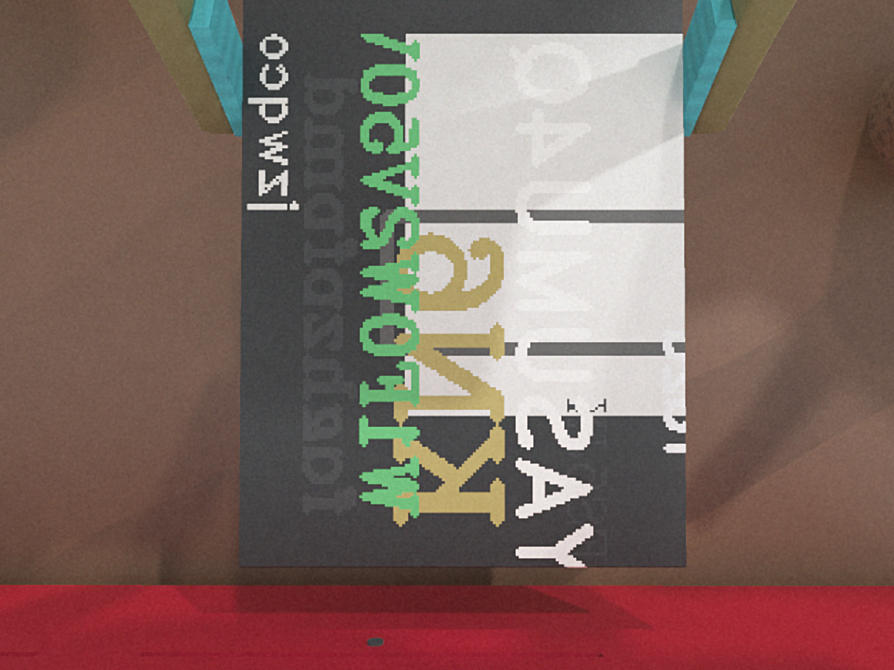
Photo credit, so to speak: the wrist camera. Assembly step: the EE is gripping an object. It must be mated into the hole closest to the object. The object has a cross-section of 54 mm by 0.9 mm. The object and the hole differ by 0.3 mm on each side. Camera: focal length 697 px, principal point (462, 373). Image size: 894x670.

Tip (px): (462, 567)
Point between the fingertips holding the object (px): (462, 115)
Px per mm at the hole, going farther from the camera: 3.3
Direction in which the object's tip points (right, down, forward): [0.00, 1.00, -0.02]
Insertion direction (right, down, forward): [0.00, 1.00, -0.02]
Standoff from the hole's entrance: 10 mm
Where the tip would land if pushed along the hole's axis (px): (462, 648)

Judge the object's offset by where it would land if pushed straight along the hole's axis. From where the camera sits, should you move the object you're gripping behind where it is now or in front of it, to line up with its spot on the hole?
In front

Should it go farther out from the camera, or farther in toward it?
Farther in toward the camera, 1 mm.

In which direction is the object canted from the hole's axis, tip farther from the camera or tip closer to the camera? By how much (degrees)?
0°

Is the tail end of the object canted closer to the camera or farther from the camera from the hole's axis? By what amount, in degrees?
0°

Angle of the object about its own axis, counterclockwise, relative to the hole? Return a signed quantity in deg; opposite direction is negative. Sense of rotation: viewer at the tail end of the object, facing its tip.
0
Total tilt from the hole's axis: 0°
